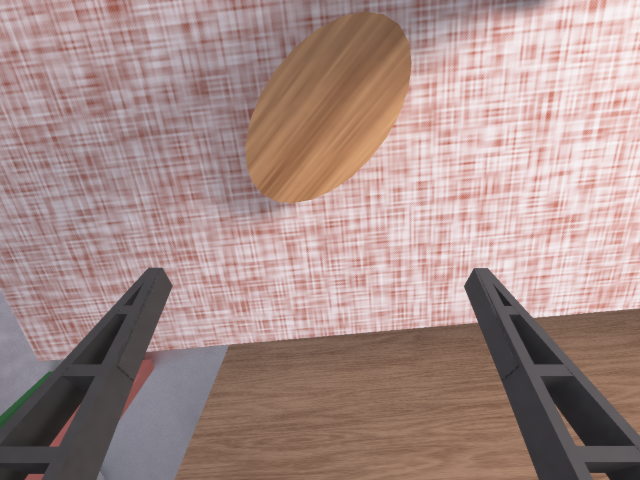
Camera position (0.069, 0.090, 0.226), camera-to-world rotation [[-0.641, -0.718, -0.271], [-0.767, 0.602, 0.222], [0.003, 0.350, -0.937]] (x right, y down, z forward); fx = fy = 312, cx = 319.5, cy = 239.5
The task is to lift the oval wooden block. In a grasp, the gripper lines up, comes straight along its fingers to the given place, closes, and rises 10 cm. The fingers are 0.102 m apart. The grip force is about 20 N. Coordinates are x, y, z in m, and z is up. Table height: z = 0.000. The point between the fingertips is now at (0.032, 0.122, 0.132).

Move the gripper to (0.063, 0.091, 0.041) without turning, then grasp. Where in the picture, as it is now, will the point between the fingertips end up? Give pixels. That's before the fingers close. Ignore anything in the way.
(325, 133)

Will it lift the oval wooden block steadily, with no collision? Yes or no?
No

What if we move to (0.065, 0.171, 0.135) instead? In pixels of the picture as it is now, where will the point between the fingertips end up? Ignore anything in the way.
(144, 298)

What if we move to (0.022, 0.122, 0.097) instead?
(333, 256)
